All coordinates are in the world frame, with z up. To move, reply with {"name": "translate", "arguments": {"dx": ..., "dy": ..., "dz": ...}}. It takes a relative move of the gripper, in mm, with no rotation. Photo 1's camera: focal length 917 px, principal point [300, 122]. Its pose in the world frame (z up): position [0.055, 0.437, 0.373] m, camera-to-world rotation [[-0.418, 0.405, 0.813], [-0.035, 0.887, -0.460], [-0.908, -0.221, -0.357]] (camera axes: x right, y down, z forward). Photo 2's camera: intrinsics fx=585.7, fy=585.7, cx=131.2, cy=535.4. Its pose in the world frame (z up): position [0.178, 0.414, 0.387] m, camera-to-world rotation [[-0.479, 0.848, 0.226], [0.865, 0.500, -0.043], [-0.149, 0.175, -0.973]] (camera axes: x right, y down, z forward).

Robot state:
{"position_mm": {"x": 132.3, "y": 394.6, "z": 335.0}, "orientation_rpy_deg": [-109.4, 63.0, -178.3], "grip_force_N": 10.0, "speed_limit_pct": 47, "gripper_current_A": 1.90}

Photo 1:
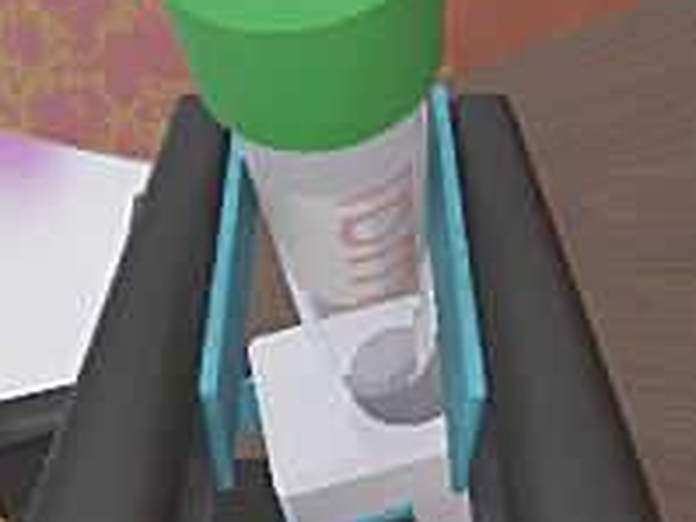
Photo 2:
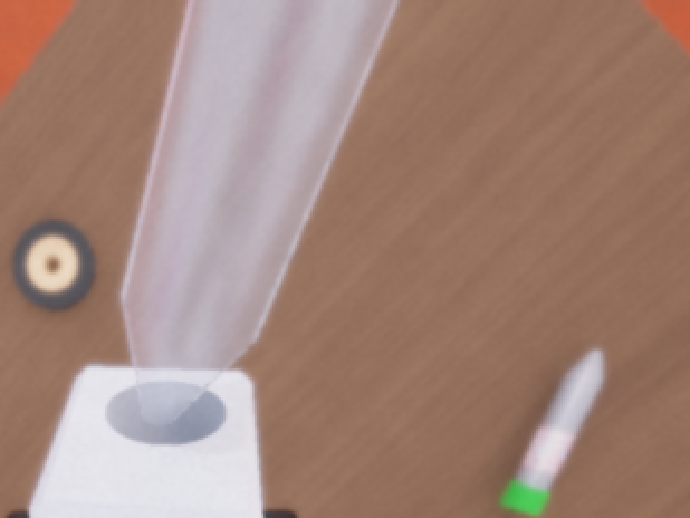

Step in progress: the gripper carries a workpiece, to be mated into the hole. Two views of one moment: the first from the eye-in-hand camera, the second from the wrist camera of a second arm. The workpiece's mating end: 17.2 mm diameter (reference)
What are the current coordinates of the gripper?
{"x": 132.3, "y": 394.6, "z": 335.0}
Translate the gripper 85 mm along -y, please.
{"name": "translate", "arguments": {"dx": 0.0, "dy": -85.0, "dz": 0.0}}
